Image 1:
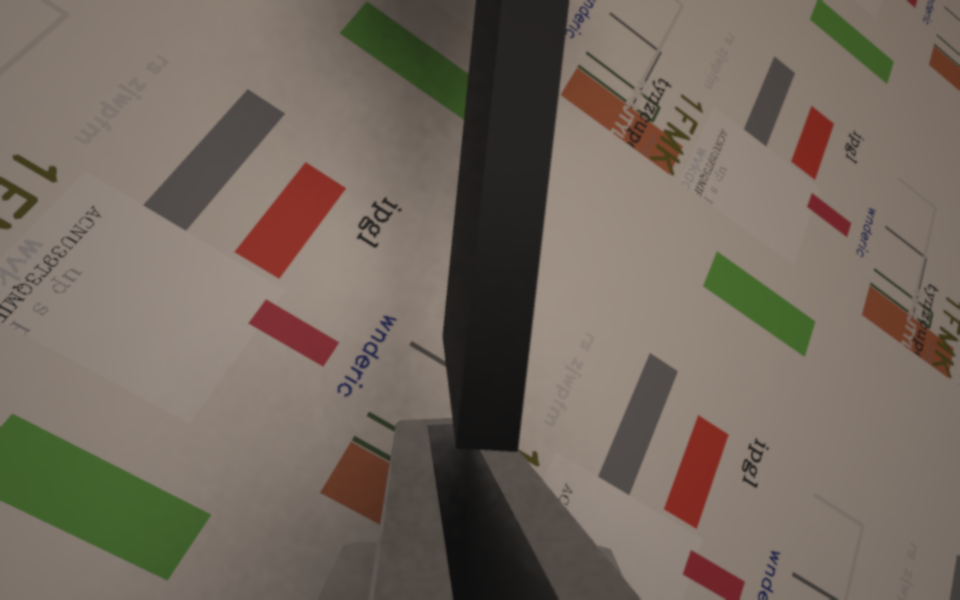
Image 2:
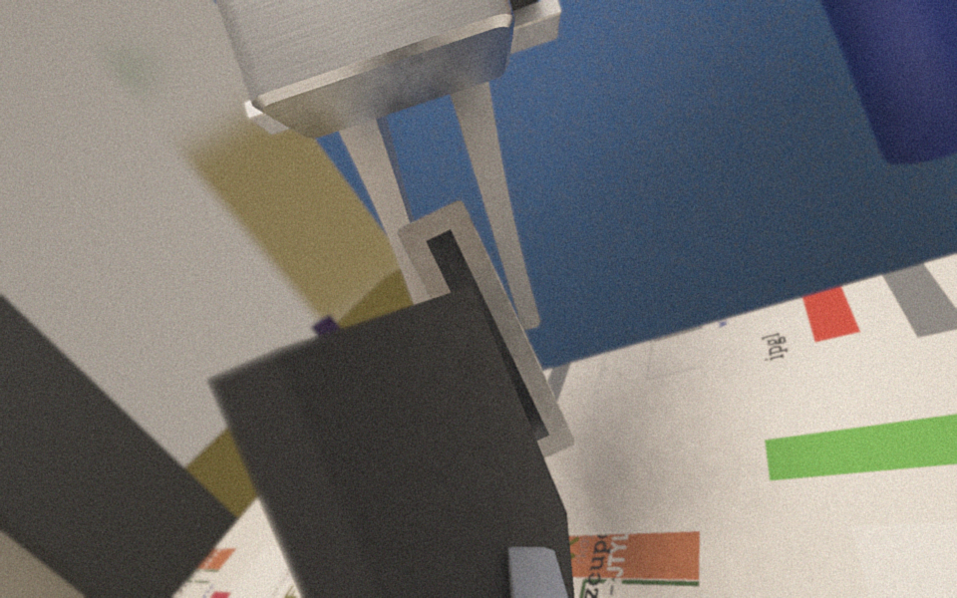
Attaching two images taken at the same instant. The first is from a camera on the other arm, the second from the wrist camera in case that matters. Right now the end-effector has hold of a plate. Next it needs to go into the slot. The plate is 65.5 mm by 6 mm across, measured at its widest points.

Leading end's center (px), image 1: [464, 371]
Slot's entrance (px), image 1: [465, 478]
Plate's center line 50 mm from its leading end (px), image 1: [497, 55]
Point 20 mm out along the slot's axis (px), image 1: [462, 326]
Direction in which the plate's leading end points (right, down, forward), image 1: [-0.10, 0.99, 0.07]
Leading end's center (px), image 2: [509, 403]
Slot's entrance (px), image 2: [489, 341]
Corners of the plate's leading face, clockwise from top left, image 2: [451, 294], [471, 285], [566, 512], [545, 519]
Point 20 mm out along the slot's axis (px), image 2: [492, 360]
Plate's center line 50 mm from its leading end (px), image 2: [487, 492]
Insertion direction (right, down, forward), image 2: [-0.01, -0.15, 0.99]
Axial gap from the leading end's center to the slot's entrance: 12.5 mm
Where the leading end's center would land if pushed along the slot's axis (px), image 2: [505, 387]
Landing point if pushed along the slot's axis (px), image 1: [465, 448]

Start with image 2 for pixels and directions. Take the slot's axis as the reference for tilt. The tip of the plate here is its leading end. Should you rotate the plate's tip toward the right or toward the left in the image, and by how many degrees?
Toward the left, 8°

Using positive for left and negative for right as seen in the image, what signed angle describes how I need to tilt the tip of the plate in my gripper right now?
8°

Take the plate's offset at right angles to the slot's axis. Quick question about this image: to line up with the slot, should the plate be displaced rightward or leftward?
It should be displaced leftward.

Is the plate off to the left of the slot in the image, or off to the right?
It's off to the right.

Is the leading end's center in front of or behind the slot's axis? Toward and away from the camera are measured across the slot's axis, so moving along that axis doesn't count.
Behind

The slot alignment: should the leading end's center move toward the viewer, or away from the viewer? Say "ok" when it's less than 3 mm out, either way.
Toward

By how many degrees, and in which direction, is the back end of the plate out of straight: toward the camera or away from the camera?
6°, toward the camera

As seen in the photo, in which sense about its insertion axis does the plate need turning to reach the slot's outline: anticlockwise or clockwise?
anticlockwise

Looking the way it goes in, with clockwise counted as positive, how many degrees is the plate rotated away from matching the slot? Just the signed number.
+2
